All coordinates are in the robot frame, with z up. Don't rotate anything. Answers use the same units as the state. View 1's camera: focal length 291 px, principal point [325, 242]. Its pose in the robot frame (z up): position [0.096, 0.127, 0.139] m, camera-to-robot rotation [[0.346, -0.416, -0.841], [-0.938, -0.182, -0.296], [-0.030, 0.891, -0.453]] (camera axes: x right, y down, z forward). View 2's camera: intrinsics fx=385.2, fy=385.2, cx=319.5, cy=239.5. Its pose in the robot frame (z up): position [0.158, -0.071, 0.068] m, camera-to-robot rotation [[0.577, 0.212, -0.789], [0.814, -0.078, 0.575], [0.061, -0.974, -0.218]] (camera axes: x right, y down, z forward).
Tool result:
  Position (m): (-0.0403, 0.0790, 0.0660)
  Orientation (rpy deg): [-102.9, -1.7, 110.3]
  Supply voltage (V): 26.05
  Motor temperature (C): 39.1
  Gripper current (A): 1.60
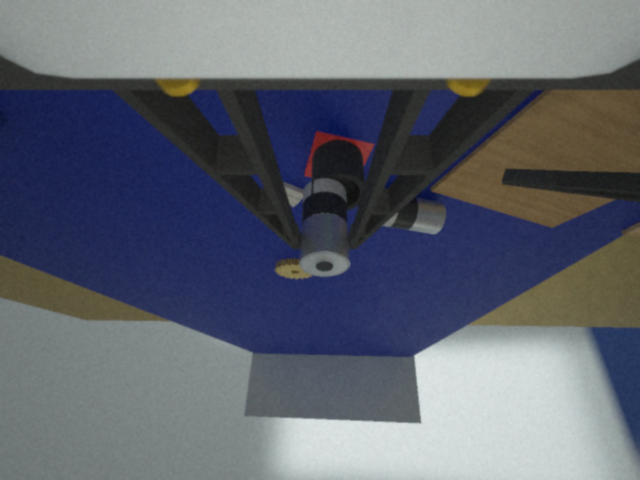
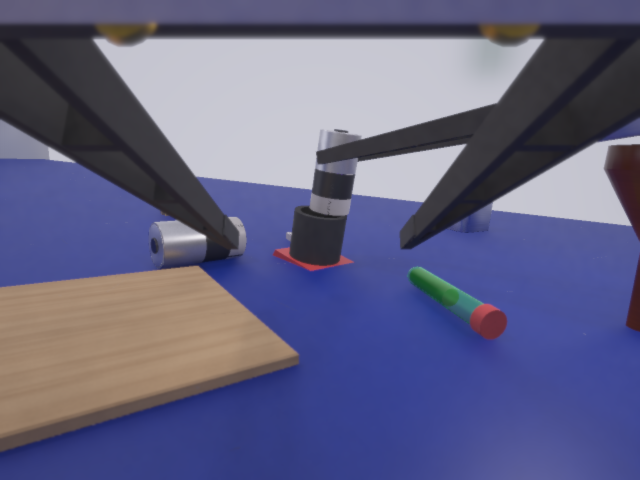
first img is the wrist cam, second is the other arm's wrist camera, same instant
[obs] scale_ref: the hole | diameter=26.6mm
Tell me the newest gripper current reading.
1.60 A

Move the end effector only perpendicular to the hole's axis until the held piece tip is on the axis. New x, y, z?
(-0.0379, 0.0708, 0.0658)
